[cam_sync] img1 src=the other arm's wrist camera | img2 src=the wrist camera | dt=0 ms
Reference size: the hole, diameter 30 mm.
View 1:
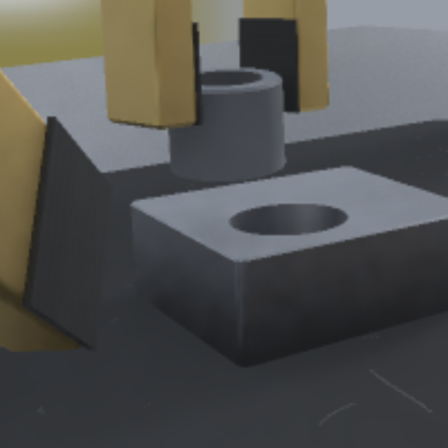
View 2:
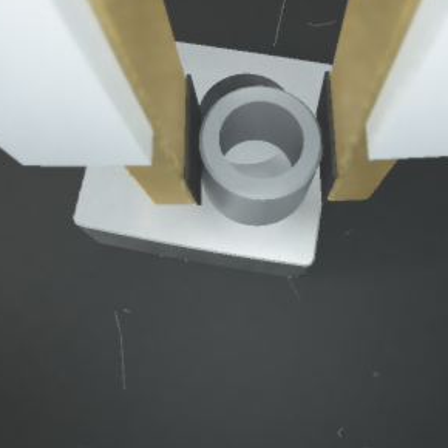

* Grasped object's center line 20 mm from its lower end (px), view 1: (224, 90)
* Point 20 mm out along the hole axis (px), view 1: (286, 141)
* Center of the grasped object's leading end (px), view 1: (228, 164)
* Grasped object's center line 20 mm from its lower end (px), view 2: (260, 144)
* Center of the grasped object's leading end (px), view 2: (256, 173)
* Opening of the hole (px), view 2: (246, 117)
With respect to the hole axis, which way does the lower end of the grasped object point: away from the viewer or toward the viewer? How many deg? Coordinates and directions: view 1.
Away, 4 deg
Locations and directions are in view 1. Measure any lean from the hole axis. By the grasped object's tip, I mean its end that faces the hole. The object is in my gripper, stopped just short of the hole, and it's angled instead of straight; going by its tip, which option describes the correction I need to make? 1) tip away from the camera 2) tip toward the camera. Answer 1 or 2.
2
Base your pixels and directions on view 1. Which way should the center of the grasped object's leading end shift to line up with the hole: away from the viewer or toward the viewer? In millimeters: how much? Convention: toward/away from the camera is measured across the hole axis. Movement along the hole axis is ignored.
Toward, 16 mm
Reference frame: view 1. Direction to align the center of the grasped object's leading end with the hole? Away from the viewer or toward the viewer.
Toward
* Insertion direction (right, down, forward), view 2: [-0.04, 0.43, 0.90]
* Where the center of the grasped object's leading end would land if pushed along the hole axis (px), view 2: (255, 185)
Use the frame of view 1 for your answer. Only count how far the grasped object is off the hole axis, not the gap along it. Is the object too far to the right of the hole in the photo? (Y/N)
N
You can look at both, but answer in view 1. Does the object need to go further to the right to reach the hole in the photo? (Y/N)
Y
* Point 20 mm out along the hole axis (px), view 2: (246, 88)
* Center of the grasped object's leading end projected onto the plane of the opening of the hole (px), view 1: (230, 205)
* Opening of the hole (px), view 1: (289, 218)
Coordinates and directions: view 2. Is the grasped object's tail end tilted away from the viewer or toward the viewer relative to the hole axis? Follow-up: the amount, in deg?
Away, 3 deg
